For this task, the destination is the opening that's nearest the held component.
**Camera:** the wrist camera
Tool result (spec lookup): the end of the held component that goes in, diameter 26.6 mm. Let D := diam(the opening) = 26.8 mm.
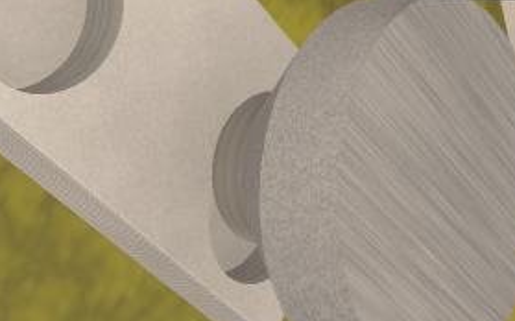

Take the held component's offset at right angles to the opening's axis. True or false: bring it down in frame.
True
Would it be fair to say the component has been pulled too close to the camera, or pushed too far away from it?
pulled
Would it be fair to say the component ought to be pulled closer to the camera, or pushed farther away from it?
pushed
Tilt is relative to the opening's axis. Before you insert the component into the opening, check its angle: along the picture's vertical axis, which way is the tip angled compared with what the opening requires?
Down
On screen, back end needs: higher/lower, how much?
Lower, 3°
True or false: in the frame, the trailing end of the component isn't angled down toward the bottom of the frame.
True
